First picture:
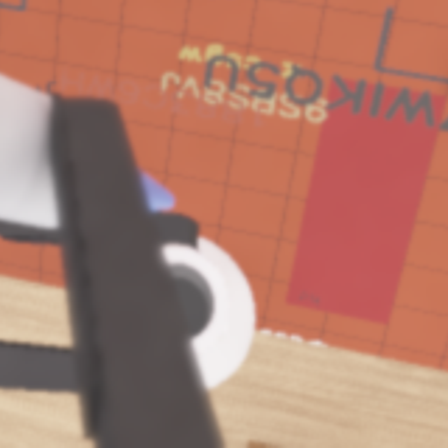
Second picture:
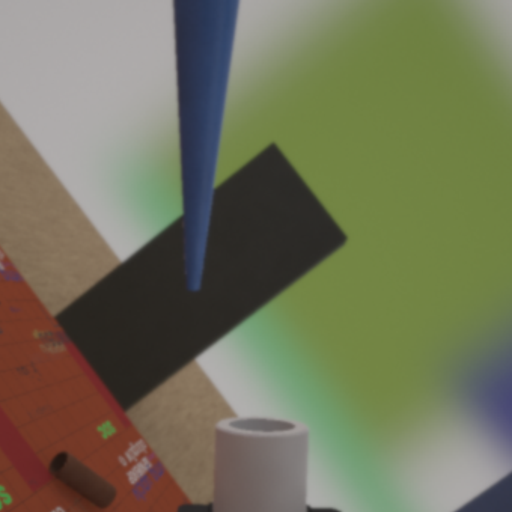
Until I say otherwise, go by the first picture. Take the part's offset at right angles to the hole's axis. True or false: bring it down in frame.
True
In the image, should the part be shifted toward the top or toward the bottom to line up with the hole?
Toward the bottom
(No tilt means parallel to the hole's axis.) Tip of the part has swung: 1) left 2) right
2
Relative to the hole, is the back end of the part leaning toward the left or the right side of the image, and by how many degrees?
Toward the left side, 14 degrees
